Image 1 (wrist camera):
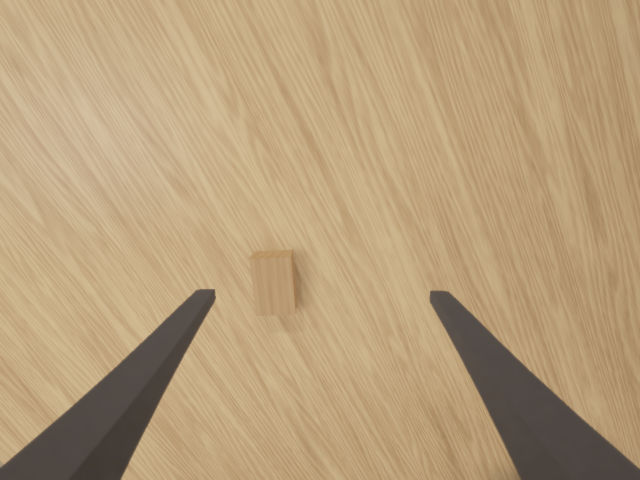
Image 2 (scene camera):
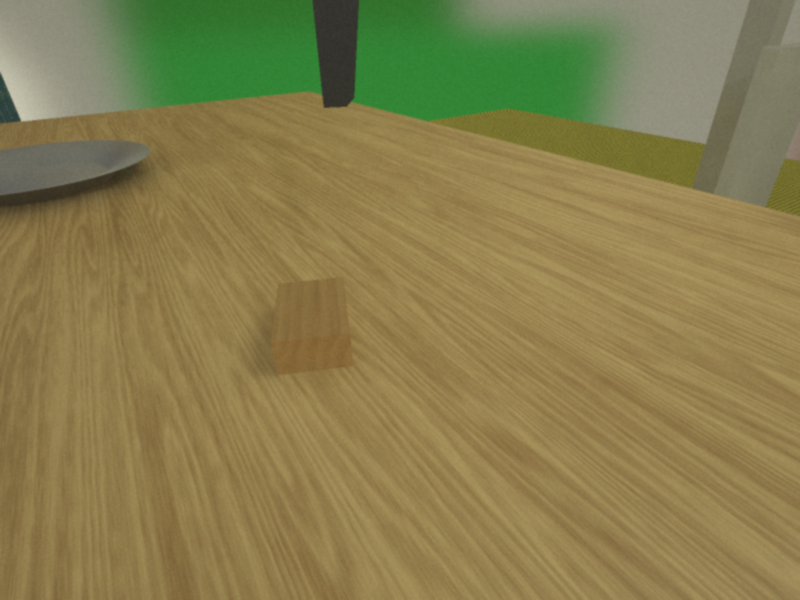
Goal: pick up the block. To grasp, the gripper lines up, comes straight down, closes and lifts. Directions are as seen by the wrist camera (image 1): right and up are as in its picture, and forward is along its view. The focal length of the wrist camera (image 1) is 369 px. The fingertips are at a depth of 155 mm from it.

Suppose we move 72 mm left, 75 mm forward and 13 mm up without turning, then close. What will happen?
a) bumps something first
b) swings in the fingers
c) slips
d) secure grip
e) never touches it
a

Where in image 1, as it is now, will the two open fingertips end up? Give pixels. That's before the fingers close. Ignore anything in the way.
(134, 254) and (278, 255)

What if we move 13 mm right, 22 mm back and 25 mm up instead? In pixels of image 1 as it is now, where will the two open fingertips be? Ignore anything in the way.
(234, 232) and (483, 233)

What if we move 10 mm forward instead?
(221, 290) and (423, 292)

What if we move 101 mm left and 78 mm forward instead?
(90, 275) and (232, 276)

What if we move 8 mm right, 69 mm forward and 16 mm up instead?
(261, 250) and (409, 251)

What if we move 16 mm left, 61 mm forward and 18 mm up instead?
(218, 247) and (372, 248)

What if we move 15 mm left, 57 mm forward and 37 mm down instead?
(216, 342) and (373, 344)

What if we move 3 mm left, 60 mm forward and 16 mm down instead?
(240, 305) and (394, 306)

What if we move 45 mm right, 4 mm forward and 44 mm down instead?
(322, 394) and (532, 396)
